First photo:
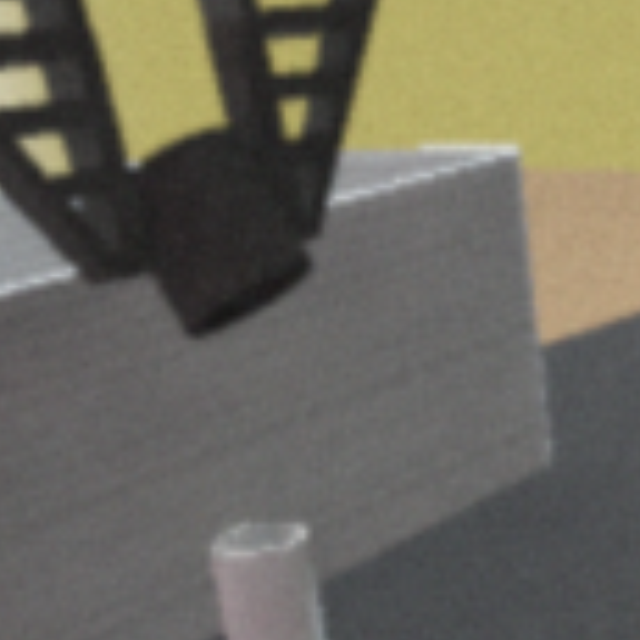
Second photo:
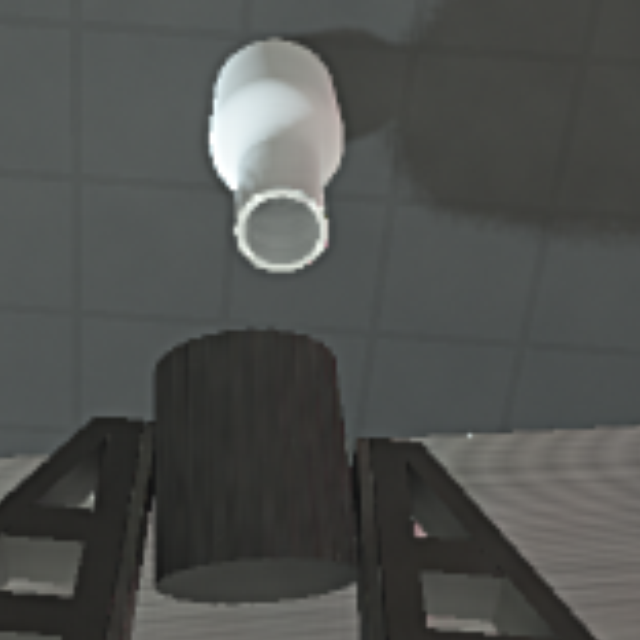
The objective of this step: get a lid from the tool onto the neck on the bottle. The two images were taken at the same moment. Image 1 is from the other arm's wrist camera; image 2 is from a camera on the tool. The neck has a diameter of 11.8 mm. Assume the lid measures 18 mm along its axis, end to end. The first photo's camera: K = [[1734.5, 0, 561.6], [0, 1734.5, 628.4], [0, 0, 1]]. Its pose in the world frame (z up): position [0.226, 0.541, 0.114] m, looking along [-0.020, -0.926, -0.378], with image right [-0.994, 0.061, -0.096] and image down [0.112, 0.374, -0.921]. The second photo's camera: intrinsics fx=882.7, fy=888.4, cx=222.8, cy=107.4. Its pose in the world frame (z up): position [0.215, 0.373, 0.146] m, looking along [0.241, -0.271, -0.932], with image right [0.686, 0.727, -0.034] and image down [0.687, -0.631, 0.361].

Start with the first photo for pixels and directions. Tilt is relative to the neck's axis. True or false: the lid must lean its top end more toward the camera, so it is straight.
True
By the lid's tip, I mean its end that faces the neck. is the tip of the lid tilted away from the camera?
no
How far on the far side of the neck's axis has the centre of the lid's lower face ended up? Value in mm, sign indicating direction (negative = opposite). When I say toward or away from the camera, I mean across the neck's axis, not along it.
1.9
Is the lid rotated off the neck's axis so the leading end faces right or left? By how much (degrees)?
Right, 22°
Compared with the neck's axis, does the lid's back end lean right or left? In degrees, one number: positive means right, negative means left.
-22
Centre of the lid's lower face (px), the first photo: [252, 301]
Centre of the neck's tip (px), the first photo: [258, 537]
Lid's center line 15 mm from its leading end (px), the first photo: [185, 189]
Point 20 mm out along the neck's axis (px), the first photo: [231, 377]
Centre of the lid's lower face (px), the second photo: [245, 368]
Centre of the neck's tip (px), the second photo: [281, 231]
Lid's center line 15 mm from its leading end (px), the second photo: [256, 540]
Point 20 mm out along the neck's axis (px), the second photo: [286, 326]
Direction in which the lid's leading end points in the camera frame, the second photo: [-0.05, -0.78, 0.63]
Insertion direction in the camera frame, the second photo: [0.03, -0.36, 0.93]
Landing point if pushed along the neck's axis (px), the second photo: [247, 224]
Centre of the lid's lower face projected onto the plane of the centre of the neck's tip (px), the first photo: [289, 527]
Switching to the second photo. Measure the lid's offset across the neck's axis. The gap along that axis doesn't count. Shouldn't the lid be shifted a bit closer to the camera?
No
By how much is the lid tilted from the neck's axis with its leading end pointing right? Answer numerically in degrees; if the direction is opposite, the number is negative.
-3
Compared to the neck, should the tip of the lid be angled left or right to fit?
Right.
